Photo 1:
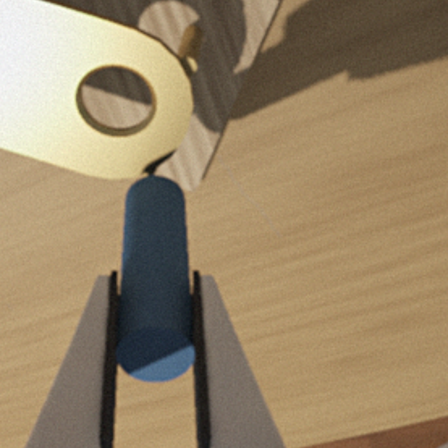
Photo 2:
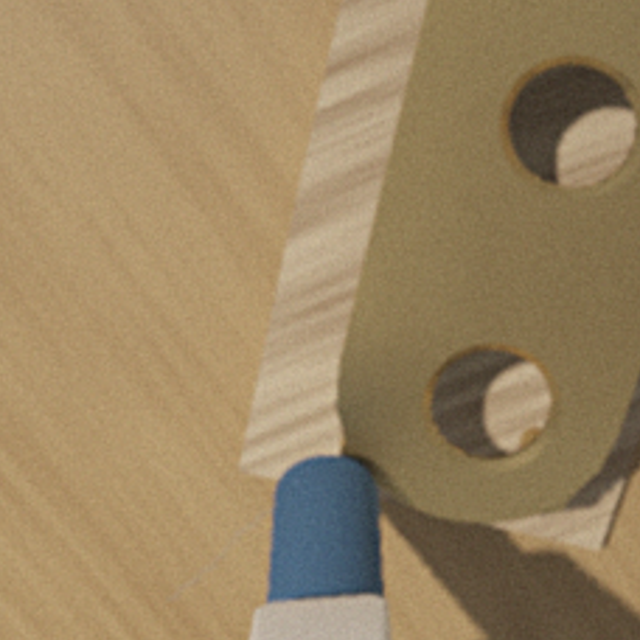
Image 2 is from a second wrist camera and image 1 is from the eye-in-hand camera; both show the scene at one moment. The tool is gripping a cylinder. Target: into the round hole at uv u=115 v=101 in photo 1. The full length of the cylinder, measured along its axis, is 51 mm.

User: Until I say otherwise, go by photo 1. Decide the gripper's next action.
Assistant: Swing the cylinder's rear end 6.9° left and 3.1° away from the camera, pivoting on its tip. Shift the cylinder 15.4 mm left and 19.6 mm towards the camera. Then slide it straight in.
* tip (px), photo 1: (155, 200)
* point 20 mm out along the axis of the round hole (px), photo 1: (98, 144)
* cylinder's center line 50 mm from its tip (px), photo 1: (155, 351)
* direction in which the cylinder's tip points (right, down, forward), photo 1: [0.00, -0.68, 0.73]
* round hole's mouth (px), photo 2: (491, 409)
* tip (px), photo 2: (326, 499)
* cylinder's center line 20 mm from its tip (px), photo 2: (326, 587)
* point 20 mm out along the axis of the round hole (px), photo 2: (505, 469)
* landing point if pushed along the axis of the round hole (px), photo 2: (327, 484)
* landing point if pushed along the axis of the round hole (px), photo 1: (157, 189)
